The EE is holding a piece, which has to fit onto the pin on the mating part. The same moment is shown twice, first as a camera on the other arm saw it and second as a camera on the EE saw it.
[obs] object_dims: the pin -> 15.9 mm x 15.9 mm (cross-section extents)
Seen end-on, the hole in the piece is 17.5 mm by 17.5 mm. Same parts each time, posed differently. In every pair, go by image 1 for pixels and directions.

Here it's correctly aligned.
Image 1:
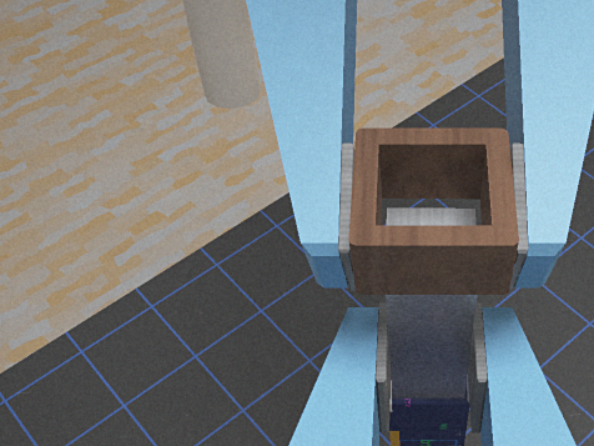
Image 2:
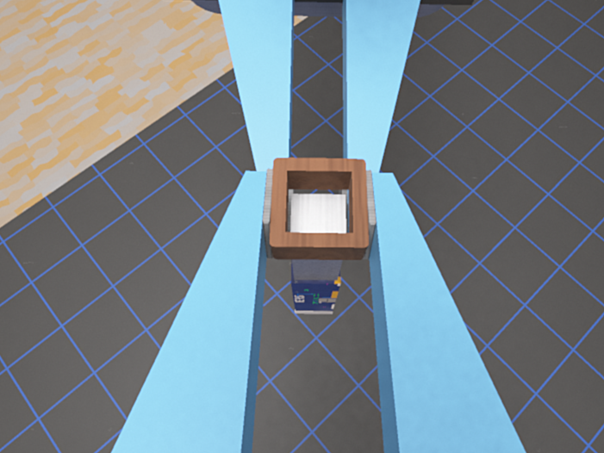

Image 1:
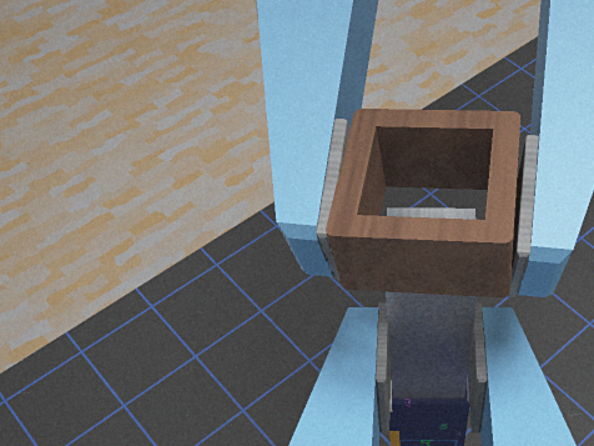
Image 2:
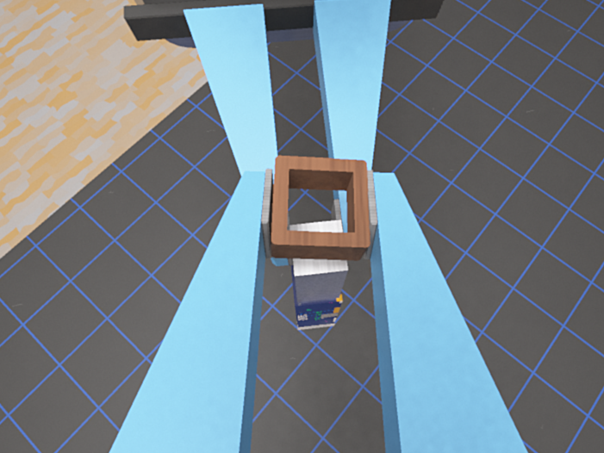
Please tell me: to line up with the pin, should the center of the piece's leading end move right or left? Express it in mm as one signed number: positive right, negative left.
-0.2
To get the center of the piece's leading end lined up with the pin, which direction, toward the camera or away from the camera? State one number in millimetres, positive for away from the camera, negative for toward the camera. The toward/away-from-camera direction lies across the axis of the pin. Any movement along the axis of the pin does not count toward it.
+5.9
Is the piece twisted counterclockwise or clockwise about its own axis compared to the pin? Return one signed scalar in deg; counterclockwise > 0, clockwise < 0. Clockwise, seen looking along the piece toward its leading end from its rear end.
-7
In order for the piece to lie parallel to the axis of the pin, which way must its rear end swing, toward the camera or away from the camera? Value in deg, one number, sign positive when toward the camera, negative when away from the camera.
-1
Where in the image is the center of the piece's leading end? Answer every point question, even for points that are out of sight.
(432, 229)
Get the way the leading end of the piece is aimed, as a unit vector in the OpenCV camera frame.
[0.07, 0.51, 0.86]

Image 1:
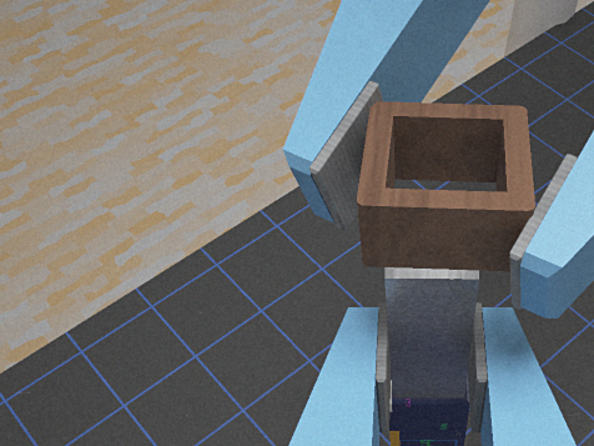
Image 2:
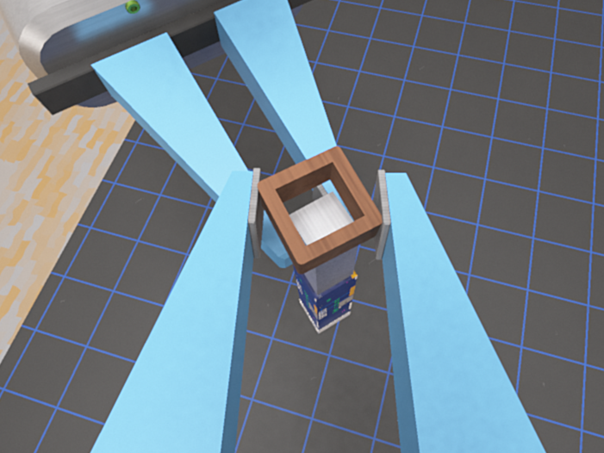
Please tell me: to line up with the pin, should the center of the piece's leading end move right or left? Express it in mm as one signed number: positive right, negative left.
-2.0
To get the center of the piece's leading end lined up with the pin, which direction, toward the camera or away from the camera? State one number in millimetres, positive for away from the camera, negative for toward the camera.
-0.1
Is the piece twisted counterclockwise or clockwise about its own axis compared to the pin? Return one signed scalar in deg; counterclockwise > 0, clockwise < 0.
-3
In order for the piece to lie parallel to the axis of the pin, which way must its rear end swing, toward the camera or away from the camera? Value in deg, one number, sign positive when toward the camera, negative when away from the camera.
+6
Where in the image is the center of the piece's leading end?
(444, 215)
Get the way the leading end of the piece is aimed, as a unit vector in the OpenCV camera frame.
[-0.01, 0.60, 0.80]

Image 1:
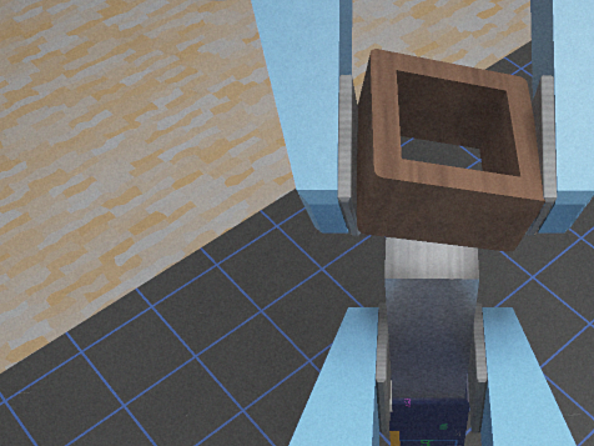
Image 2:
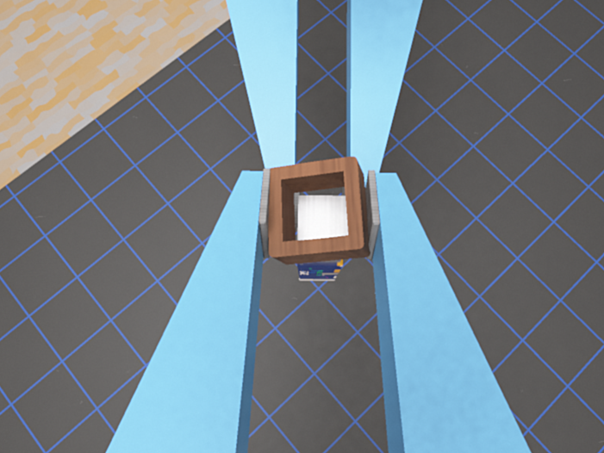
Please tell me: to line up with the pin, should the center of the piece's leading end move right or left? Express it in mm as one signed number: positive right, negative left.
-0.1
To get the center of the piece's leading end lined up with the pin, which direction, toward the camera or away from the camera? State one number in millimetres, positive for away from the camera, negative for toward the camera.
-2.2
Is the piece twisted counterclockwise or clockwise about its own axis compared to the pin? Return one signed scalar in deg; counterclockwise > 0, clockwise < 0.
+4
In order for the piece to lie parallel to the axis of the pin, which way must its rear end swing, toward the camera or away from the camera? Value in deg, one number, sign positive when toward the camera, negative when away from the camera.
-2
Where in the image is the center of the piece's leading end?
(433, 181)
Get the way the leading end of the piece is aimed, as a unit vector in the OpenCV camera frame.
[-0.27, 0.47, 0.84]
